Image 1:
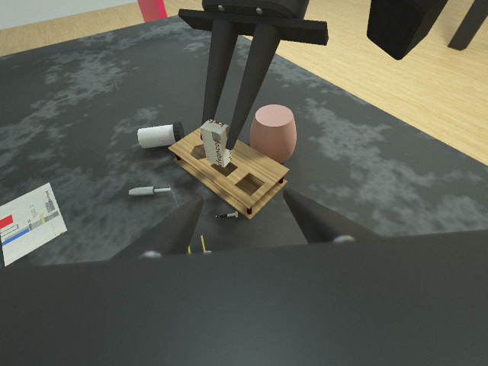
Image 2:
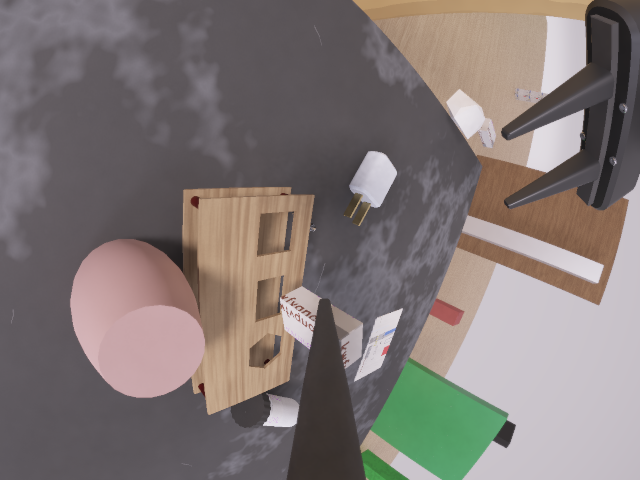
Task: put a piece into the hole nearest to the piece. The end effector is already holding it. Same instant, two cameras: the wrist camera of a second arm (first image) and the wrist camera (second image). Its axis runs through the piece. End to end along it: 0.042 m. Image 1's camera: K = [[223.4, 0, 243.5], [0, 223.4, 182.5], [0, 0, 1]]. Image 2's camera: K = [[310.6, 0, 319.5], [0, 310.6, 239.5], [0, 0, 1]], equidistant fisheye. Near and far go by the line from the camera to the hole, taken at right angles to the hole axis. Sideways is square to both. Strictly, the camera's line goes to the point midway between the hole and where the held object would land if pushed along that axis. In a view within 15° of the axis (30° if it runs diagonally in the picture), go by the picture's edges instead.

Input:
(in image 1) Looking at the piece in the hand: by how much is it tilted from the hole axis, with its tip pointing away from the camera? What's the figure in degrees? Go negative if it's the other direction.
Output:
+1
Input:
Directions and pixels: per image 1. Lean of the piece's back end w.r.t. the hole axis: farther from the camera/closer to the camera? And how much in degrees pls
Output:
1° closer
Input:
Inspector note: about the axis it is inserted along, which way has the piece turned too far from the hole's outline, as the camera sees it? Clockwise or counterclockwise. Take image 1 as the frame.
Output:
counterclockwise
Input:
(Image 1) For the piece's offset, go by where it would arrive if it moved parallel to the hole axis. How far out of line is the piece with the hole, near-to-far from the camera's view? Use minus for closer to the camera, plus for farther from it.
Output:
-2.8 mm
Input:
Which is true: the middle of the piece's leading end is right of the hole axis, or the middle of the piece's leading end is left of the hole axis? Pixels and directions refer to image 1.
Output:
Left
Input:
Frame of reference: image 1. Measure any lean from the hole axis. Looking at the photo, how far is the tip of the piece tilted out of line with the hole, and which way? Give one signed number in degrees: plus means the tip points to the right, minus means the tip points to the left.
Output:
-2°
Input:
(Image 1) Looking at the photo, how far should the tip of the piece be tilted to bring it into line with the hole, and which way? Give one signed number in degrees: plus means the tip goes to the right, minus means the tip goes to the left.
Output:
2°
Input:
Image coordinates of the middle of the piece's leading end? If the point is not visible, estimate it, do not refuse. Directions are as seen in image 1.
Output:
(219, 159)
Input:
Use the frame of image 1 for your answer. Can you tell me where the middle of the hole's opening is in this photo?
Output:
(224, 166)
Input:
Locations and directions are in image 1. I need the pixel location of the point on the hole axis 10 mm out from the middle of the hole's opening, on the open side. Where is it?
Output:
(222, 159)
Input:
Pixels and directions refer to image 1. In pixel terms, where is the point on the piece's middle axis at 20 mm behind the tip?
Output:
(217, 145)
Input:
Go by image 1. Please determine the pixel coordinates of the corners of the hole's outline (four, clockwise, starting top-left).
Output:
(209, 165), (222, 156), (238, 167), (226, 177)
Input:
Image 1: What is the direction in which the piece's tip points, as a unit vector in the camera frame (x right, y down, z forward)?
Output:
[0.02, 0.62, 0.78]
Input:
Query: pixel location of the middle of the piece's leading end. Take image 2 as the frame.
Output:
(292, 307)
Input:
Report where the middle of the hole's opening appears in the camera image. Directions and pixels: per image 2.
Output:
(270, 298)
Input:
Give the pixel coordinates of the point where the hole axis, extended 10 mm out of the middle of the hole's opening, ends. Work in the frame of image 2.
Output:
(281, 307)
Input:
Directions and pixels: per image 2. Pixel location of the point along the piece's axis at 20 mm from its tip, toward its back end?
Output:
(318, 326)
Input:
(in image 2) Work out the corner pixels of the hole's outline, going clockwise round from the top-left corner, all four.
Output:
(257, 281), (286, 274), (281, 314), (255, 322)
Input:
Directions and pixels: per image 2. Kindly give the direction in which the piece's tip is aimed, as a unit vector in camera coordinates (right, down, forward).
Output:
[-0.67, -0.29, 0.68]
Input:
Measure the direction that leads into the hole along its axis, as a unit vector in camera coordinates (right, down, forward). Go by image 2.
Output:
[-0.68, -0.32, 0.66]
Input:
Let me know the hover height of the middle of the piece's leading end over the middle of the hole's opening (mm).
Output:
13.7
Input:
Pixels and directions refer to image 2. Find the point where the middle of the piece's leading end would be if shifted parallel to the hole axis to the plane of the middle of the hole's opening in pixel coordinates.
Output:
(277, 296)
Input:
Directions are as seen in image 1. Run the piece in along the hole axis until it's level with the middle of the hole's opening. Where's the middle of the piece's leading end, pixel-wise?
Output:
(221, 168)
